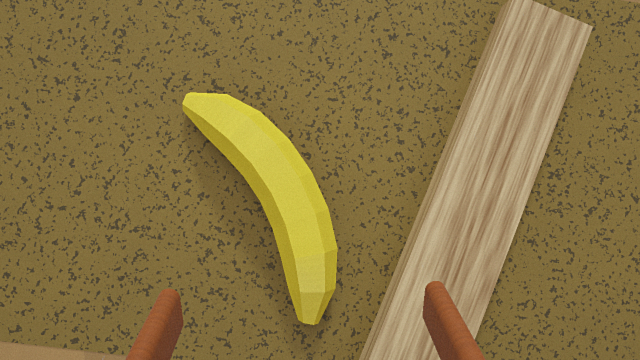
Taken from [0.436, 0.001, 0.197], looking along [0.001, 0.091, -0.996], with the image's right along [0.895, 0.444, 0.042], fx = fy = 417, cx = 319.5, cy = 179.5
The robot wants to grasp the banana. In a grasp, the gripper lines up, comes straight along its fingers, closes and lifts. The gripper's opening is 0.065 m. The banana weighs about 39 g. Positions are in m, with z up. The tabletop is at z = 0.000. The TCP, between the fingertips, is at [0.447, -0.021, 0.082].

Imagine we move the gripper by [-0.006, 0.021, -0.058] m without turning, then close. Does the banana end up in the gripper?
No.

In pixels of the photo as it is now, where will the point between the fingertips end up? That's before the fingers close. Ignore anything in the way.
[312, 221]

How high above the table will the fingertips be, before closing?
0.024 m
